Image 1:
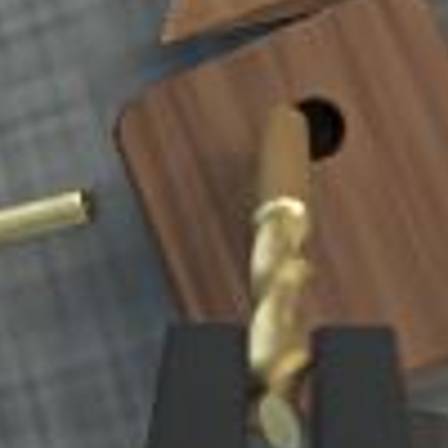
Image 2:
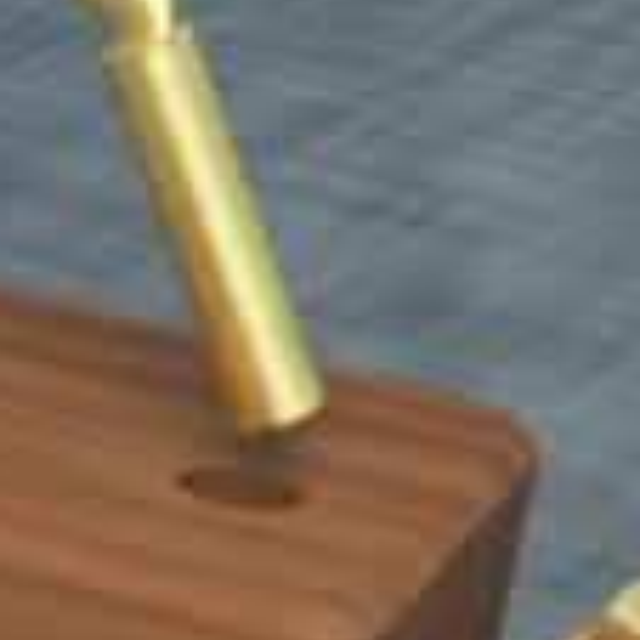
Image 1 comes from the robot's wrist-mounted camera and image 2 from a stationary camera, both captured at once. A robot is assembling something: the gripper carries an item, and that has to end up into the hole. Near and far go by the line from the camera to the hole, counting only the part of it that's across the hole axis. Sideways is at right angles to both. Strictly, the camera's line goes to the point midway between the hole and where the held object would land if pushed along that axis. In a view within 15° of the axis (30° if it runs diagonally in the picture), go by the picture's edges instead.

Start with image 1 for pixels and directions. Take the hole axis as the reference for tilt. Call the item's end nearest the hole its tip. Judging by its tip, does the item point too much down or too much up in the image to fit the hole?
up
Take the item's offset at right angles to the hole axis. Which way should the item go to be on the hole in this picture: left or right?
right
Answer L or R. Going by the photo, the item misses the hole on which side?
L
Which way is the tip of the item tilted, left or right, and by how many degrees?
Left, 11.1 degrees
